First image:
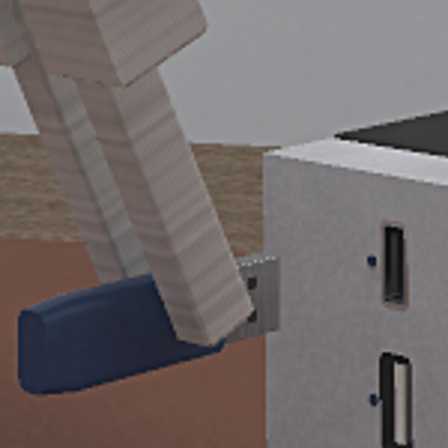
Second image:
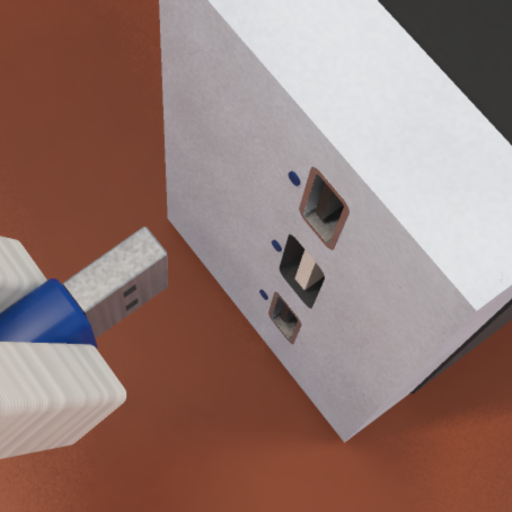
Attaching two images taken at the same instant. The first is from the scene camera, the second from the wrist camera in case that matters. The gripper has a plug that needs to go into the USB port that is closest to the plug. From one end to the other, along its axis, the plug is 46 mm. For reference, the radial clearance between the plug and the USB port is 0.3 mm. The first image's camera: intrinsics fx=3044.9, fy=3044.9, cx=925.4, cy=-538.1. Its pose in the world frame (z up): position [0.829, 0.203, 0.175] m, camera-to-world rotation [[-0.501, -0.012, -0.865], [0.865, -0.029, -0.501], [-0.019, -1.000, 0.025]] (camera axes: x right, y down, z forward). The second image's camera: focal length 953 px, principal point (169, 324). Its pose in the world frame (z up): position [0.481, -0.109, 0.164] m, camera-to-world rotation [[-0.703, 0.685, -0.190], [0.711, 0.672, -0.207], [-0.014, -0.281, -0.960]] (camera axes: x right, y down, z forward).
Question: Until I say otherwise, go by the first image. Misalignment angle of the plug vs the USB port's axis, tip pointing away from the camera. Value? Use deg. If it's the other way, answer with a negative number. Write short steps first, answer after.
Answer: Tip at (271, 290)
30 mm back along its center line: (117, 330)
If it were straight, that would be at (116, 330)
The difference has a component of 1.4 px nearer to the camera
At about 3.86 px/mm, that's 1.4 / 3.86 = 0.4 mm
Its back end leans asin(0.4 / 30) = 1° that way, so its tip points further from the camera
Answer: +1
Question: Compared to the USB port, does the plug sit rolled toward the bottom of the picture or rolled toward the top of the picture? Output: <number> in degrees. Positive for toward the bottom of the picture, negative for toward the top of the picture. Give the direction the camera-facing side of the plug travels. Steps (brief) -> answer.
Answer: Across its tip, its midline runs from (271, 253) to (271, 327)
Matched to the USB port, that would run from (270, 253) to (271, 327)
So it's rolled about 0°
Answer: 0
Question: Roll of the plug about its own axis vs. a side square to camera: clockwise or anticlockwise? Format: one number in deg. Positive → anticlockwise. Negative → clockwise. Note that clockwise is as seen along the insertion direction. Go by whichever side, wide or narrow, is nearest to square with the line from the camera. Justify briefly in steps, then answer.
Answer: Across its tip, its midline runs from (271, 253) to (271, 327)
Square to the camera, that would run from (264, 253) to (278, 327)
So it's rolled about 17° clockwise
Answer: -17
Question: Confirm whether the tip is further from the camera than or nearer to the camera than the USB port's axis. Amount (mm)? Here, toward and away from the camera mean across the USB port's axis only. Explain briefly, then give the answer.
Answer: The first image: tip at (271, 290), USB port at (394, 265)
The second image: tip at (157, 256), USB port at (323, 210)
Let g be the gap along the axis, d the offset away from the first image's camera, and s the offset downward in the first image
s ≈ -0.9 mm
In the first image it looks 19.8 mm out along the axis: 0.77 g + 0.64 d = 19.8
In the second image it looks -6.9 mm across the axis (down is positive): -0.86 d + 0.51 s = -6.9
Solving: g = 19.5 mm, d = 7.5 mm
Answer: 7.5 mm further
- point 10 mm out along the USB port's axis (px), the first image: (347, 277)
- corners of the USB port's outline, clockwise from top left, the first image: (383, 224), (404, 228), (405, 305), (384, 301)
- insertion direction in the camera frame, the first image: [0.63, 0.01, 0.77]
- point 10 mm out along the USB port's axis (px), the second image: (257, 256)
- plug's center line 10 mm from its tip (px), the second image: (90, 304)
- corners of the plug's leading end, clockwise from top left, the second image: (145, 224), (168, 253), (169, 286), (148, 260)
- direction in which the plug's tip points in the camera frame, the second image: [0.80, -0.58, 0.16]
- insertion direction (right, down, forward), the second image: [0.81, -0.57, 0.16]
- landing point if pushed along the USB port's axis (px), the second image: (284, 169)
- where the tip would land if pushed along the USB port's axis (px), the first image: (364, 266)
